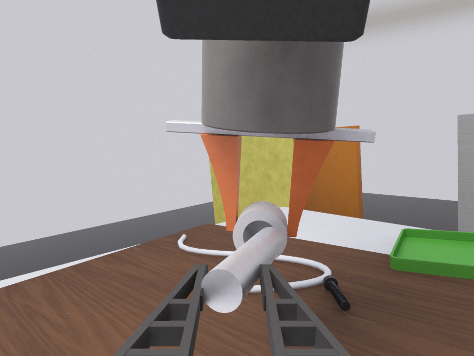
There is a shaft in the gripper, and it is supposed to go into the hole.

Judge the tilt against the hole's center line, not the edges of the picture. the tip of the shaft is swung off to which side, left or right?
right
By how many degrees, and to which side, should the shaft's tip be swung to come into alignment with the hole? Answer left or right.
10.9 degrees, left
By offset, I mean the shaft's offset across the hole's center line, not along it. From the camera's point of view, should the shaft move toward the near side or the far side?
Toward the far side.
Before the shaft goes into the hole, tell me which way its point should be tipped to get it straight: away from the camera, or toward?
Toward
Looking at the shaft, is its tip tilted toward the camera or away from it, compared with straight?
away
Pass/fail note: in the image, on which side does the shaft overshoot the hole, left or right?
Right
